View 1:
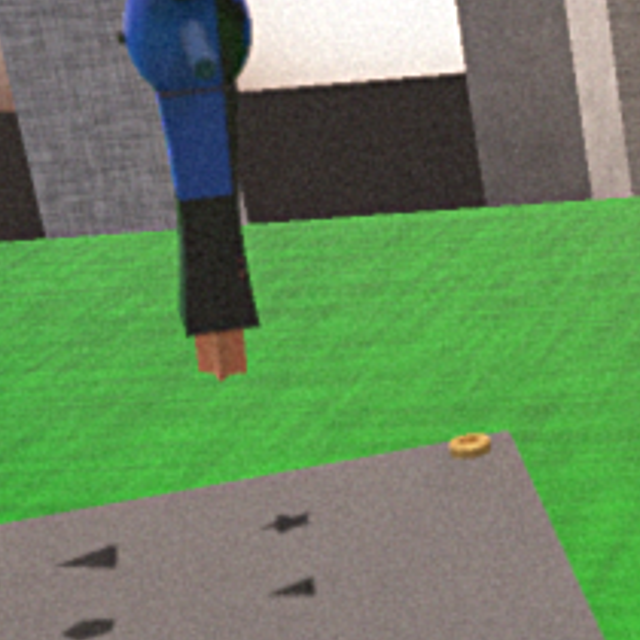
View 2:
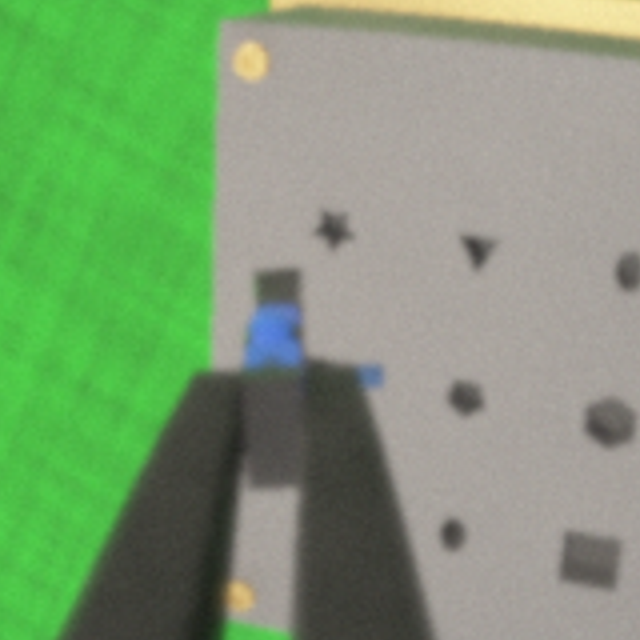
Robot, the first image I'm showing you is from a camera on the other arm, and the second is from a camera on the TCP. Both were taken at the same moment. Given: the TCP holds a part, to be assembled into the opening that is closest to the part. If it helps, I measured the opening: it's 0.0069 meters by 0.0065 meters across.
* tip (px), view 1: x=224, y=367
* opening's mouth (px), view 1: x=288, y=522
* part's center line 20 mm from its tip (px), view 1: x=208, y=216
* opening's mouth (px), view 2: x=333, y=229
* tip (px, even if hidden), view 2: x=279, y=289
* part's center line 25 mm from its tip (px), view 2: x=277, y=335
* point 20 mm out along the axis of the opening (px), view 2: x=283, y=264
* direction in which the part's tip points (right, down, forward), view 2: [-0.05, -0.32, 0.95]
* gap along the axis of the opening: 19.4 mm
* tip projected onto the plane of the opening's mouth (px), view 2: x=328, y=252
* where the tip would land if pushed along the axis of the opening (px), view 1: x=258, y=526
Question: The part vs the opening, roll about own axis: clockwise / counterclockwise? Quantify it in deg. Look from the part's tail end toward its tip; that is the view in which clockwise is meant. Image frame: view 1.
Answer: 5.7° counterclockwise
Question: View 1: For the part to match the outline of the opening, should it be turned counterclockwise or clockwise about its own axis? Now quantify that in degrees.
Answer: 5.7° clockwise
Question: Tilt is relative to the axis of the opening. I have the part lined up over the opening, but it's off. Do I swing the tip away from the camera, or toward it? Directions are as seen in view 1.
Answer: Toward the camera.
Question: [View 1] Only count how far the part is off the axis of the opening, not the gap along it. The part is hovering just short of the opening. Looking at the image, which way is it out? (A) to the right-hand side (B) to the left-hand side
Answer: B
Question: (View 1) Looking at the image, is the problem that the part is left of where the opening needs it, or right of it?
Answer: It's left of it.
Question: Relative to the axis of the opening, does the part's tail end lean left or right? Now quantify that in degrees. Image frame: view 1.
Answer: 4.9° right
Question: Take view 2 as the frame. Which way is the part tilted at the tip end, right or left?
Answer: Left
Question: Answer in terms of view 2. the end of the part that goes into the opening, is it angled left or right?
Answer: left
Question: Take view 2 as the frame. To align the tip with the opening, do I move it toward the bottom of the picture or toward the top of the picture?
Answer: up
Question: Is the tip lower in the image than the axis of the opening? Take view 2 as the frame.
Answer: yes
